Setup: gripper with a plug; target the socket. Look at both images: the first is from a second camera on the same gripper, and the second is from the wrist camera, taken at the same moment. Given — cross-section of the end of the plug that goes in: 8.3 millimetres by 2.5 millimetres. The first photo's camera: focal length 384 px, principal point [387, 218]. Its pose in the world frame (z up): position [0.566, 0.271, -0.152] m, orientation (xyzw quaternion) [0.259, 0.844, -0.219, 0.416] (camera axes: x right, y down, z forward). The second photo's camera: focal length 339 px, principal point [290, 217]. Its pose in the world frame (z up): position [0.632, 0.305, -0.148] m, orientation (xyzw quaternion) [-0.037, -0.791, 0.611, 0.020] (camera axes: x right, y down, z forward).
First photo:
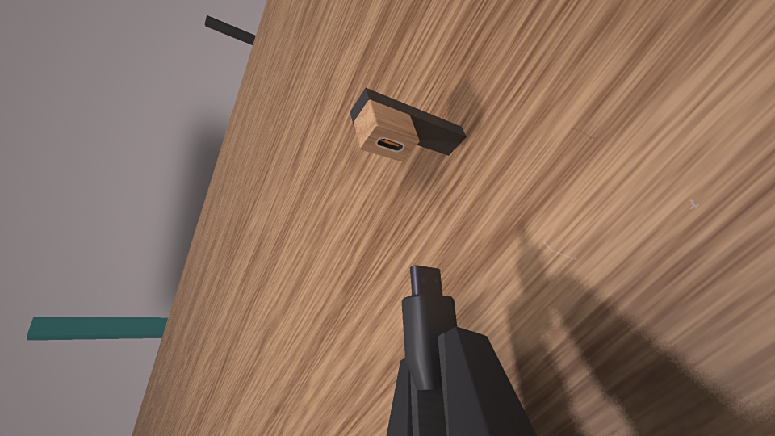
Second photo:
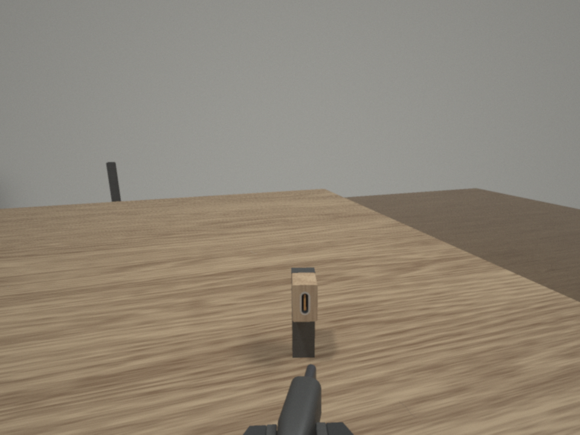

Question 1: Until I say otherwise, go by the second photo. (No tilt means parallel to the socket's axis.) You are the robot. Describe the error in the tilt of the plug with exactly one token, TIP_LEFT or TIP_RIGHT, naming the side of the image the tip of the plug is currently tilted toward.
TIP_RIGHT
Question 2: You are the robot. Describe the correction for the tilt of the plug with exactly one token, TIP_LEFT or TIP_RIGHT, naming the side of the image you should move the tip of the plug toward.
TIP_LEFT
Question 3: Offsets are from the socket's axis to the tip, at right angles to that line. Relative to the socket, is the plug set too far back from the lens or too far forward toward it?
Too far forward toward the lens, 0.8 mm.
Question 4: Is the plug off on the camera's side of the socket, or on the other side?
the camera's side
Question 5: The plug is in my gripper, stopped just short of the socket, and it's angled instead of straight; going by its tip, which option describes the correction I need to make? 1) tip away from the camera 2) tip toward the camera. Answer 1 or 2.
2
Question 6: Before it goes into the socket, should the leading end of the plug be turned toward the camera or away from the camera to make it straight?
toward
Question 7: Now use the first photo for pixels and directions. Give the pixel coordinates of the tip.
[425, 267]
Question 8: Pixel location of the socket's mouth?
[390, 144]
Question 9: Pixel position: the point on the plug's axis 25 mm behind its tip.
[435, 384]
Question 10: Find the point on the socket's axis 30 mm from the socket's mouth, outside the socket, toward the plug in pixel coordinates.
[417, 230]
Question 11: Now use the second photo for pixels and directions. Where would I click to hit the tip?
[311, 377]
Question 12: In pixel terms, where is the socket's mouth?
[304, 303]
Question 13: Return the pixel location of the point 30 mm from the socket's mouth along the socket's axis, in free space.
[310, 354]
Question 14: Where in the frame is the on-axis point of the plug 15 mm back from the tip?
[300, 422]
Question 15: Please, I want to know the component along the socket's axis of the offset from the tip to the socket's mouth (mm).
40.3 mm
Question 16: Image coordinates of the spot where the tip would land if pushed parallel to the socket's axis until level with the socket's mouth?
[303, 301]
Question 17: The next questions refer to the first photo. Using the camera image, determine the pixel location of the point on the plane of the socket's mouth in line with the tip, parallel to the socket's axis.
[387, 145]
